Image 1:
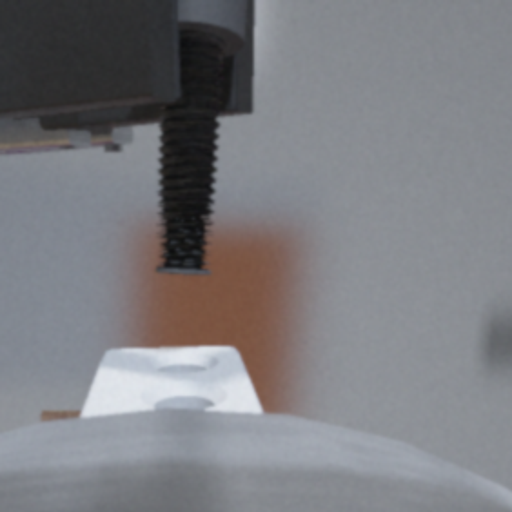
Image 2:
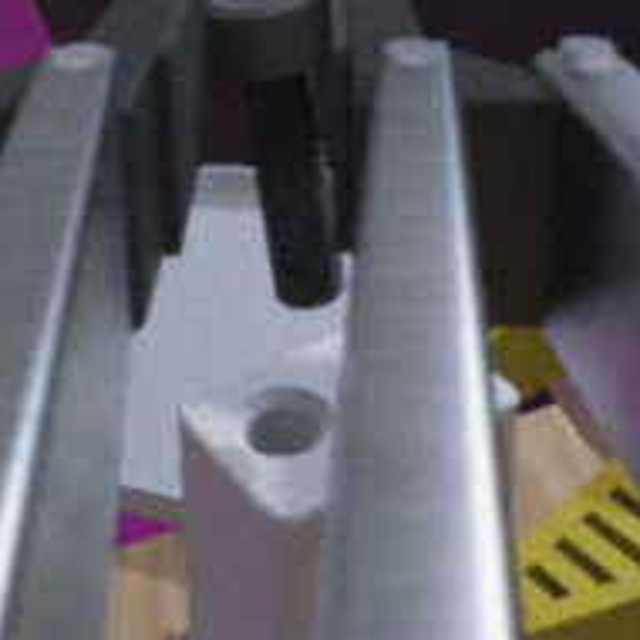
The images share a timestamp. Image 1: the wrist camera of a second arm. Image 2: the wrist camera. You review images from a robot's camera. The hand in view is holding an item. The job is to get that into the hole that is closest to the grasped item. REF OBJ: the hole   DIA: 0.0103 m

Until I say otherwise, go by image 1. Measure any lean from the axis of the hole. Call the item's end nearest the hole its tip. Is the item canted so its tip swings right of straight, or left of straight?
Left
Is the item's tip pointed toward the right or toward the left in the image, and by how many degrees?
Toward the left, 4°
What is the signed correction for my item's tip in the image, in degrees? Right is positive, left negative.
4°
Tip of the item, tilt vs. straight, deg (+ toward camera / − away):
6°
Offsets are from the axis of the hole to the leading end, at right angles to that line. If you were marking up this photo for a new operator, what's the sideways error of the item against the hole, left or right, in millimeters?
Right, 0.7 mm
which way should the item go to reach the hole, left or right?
left
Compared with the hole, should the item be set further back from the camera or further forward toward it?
Further back
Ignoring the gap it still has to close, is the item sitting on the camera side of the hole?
Yes
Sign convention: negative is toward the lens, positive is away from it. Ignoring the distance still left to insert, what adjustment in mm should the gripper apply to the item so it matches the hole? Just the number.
5.4
